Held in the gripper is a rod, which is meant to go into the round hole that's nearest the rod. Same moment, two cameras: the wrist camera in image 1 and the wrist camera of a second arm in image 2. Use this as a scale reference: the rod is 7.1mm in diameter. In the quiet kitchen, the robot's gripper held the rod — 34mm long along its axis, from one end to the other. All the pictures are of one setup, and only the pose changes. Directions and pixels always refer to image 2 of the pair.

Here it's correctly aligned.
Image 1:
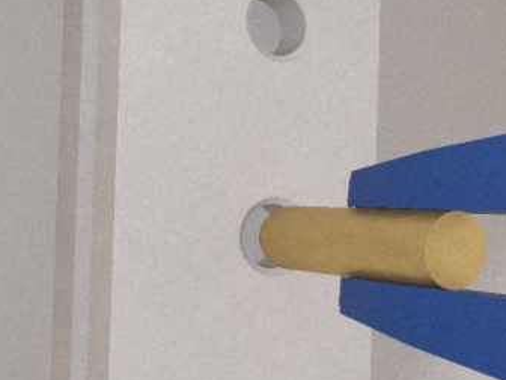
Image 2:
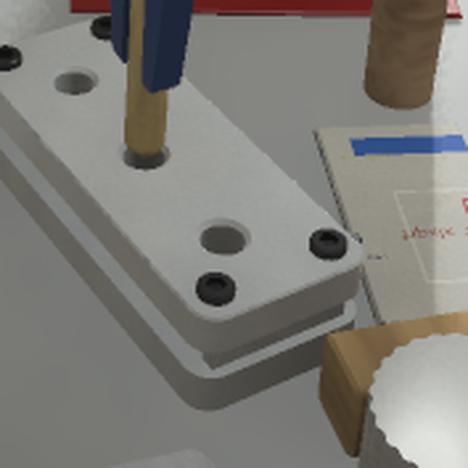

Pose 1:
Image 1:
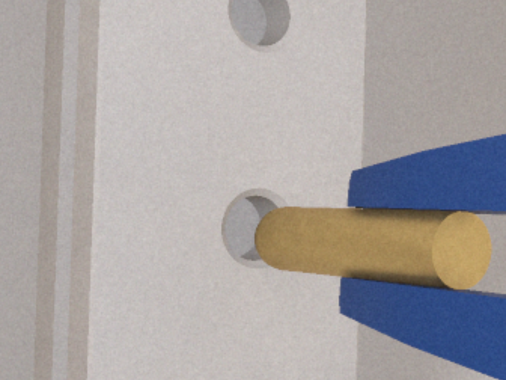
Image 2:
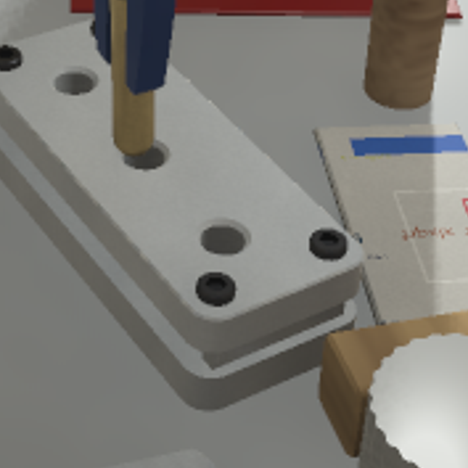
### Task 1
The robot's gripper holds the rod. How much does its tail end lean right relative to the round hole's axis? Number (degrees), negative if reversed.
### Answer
-3

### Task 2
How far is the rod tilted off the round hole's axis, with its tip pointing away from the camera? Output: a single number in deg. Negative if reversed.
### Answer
2

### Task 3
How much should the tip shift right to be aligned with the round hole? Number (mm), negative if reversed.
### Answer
1.8

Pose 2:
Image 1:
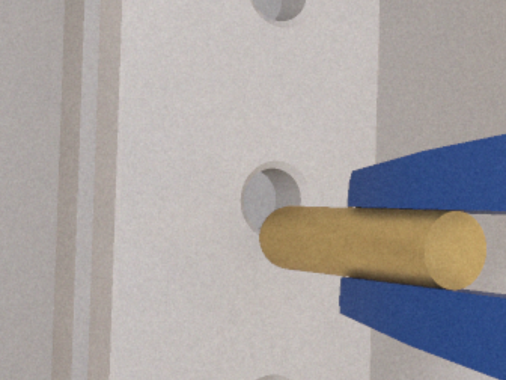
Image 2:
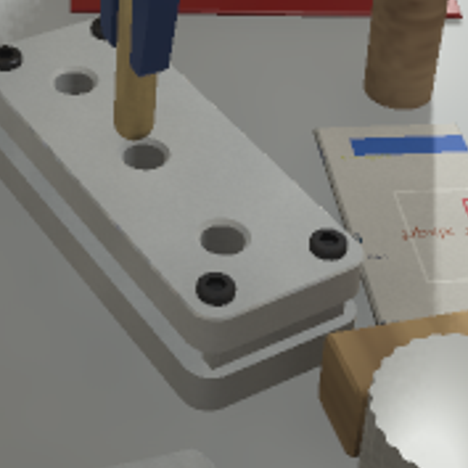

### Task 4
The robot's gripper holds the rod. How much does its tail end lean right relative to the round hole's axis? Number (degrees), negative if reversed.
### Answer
0

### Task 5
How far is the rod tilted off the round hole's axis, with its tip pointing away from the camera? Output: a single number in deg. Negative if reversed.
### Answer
0

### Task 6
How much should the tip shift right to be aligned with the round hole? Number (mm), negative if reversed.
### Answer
2.0

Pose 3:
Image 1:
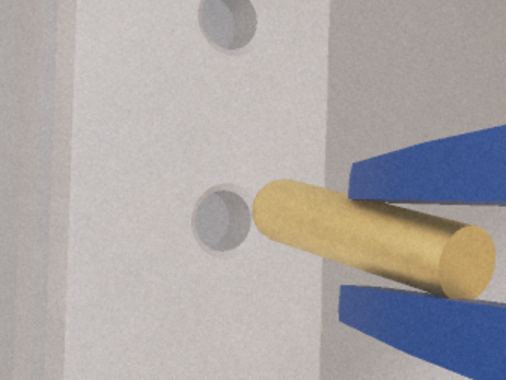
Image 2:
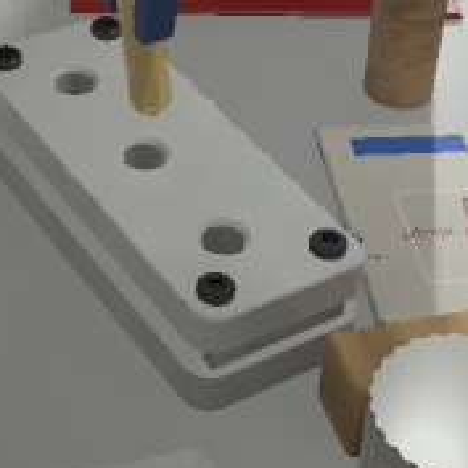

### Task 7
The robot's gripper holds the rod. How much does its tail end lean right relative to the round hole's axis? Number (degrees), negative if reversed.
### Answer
-9

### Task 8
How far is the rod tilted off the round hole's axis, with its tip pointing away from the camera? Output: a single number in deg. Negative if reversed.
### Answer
-4

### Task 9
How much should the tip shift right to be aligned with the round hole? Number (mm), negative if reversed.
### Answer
-1.0
